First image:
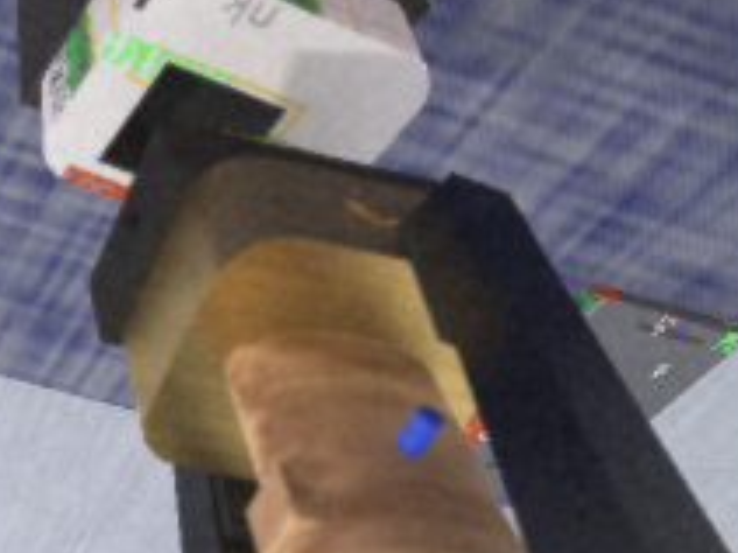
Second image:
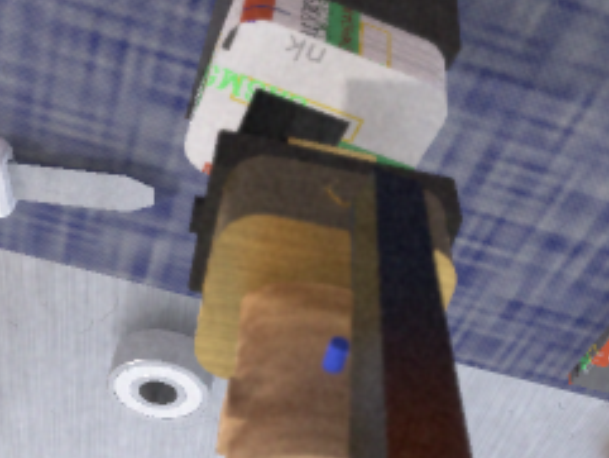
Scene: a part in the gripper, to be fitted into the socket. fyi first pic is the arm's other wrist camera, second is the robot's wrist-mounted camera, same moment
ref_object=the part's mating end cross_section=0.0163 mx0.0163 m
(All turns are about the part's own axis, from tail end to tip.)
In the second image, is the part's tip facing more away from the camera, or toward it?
away
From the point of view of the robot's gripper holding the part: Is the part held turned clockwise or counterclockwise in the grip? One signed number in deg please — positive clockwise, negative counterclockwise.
-9
